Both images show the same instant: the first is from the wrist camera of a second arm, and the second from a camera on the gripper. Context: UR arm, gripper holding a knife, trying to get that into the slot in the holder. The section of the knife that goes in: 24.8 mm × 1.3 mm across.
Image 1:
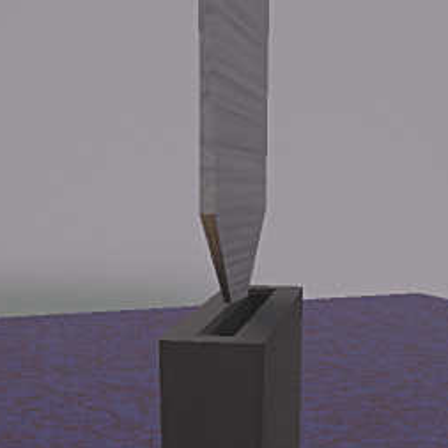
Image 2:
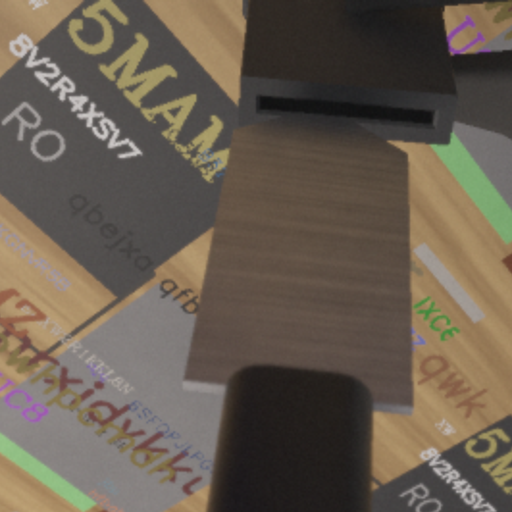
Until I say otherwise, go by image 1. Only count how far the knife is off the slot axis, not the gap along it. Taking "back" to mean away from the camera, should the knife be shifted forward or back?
forward

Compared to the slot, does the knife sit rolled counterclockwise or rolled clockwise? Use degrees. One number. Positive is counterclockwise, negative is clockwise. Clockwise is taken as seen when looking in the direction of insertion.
-2

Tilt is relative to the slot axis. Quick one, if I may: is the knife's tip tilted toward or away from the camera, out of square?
Toward

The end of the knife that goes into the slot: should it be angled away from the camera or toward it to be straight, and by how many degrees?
Away from the camera, 2°

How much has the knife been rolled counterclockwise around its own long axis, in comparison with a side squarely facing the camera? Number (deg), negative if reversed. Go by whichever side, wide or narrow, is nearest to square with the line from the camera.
-11

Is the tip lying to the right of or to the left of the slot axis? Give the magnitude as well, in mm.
0.5 mm left
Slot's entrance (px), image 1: [242, 308]
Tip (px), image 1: [236, 299]
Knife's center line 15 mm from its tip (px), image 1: [237, 130]
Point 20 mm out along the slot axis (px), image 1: [242, 71]
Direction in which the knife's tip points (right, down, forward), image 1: [-0.02, 0.97, 0.25]
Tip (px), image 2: [323, 117]
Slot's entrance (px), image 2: [347, 111]
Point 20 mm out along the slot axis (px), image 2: [349, 186]
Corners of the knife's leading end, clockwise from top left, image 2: [297, 112], [349, 119], [349, 123], [297, 116]
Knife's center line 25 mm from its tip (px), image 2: [315, 212]
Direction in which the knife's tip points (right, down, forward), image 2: [0.02, -0.73, 0.68]
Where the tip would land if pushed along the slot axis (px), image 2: [323, 116]
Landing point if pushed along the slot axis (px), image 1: [236, 302]
